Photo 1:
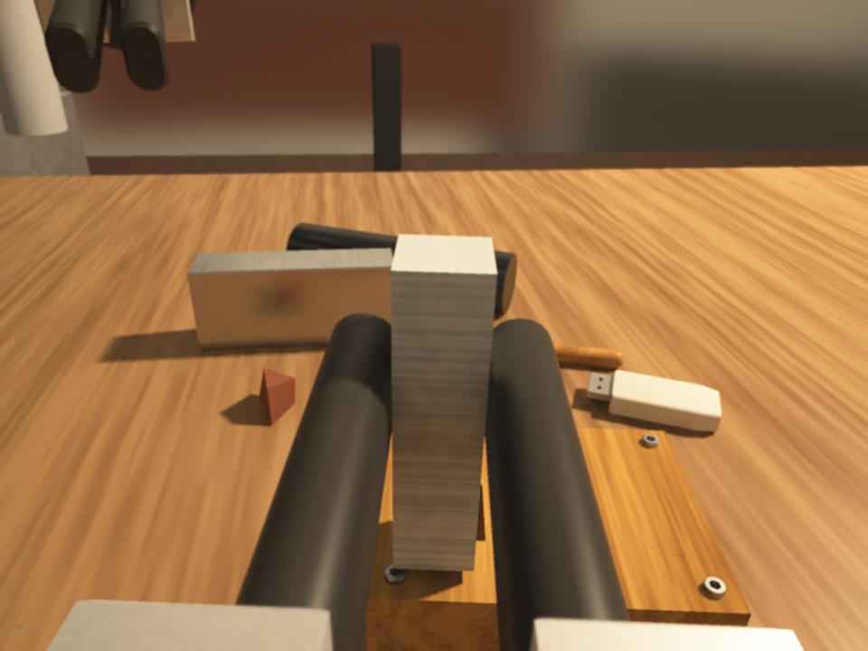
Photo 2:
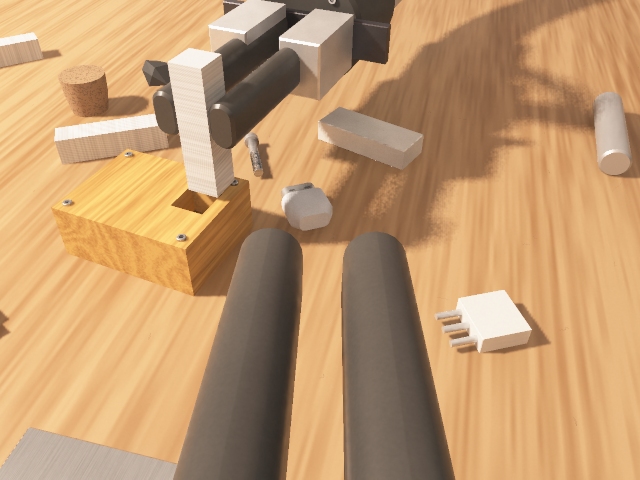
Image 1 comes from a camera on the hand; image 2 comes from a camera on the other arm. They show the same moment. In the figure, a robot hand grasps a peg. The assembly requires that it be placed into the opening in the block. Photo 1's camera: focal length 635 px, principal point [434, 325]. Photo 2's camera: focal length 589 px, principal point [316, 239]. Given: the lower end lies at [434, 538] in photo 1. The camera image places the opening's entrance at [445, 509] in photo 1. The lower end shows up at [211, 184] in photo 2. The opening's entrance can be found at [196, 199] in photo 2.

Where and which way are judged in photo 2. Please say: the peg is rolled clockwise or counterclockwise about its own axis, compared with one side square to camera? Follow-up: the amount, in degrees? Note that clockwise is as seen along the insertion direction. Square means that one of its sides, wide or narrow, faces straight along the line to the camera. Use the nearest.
Clockwise, 36 deg
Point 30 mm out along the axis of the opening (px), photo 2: [188, 147]
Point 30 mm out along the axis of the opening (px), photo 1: [449, 403]
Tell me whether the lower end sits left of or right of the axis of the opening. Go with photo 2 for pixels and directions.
Right
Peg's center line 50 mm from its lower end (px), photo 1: [441, 336]
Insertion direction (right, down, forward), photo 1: [-0.03, 0.88, 0.47]
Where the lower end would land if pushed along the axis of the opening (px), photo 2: [212, 188]
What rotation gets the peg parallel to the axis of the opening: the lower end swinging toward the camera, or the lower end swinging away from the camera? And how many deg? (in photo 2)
0 deg
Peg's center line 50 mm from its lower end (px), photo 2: [199, 92]
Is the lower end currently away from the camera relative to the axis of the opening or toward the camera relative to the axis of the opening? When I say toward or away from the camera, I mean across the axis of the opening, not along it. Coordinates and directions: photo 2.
Away
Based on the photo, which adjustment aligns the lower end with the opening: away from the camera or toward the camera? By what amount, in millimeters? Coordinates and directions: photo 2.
Toward, 7.7 mm
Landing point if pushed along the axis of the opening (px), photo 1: [434, 546]
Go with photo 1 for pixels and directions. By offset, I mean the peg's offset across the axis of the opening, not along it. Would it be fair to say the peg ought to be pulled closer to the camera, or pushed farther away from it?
pushed
